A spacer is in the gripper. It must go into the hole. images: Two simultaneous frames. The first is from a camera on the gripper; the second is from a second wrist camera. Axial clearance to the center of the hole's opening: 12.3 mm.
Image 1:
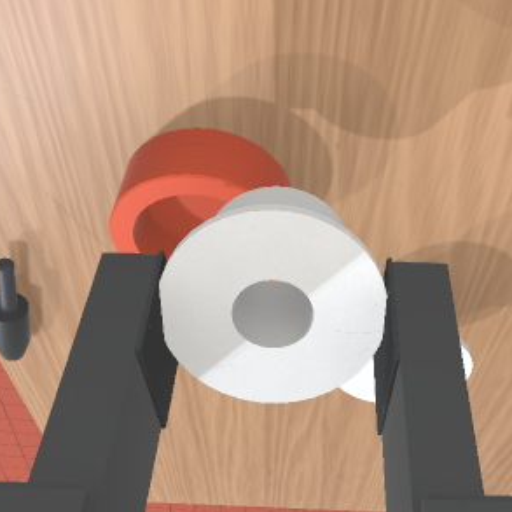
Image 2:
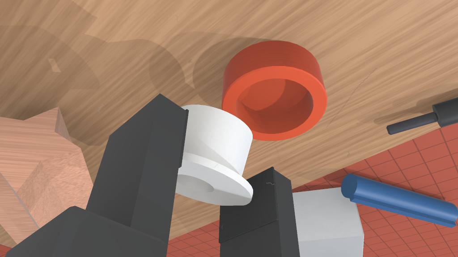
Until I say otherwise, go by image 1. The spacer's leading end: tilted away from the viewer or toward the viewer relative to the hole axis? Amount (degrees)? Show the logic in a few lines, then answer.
Leading end at (277, 253)
10 mm back along its center line: (275, 283)
If it were straight, that would be at (274, 300)
The difference has a component of 13.2 px toward the viewer
At about 3.85 px/mm, that's 13.2 / 3.85 = 3.4 mm
Its back end leans asin(3.4 / 10) = 20° that way, so its leading end points away from the viewer
Answer: 20 degrees away
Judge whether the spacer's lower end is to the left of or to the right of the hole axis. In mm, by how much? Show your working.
Leading end at (277, 253), hole at (200, 242)
Gap along the axis ≈ 12.3 mm
Pushed straight in, it lands at (281, 203)
Its miss has a component of 75.2 px to the right
Scale that way ≈ 5.26 px/mm
Offset = 75.2 / 5.26 = 14.3 mm
Answer: 14.3 mm right
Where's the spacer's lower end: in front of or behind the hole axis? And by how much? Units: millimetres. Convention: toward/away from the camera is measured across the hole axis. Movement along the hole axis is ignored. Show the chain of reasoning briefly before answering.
Image 1: leading end at (277, 253), hole at (200, 242)
Image 2: leading end at (213, 128), hole at (273, 108)
Let g be the gap along the axis, d the offset away from image 1's camera, and s the offset to the right in image 1
s ≈ 14.3 mm
In image 1 it looks -0.6 mm out along the axis: 0.75 g + 0.65 d - 0.05 s = -0.6
In image 2 it looks 4.0 mm out along the axis: 0.71 g - 0.31 d - 0.63 s = 4.0
Solving: g = 12.2 mm, d = -13.9 mm
Answer: 13.9 mm in front
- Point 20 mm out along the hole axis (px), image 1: (184, 326)
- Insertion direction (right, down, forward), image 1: [0.02, -0.75, 0.67]
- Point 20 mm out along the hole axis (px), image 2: (278, 155)
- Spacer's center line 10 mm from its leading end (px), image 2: (203, 156)
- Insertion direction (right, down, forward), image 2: [0.02, -0.75, 0.67]
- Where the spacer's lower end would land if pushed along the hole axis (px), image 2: (215, 100)
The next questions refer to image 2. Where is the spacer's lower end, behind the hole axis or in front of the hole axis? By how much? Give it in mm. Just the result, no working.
4.4 mm in front
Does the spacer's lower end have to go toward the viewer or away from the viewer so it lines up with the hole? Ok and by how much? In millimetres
4.4 mm away
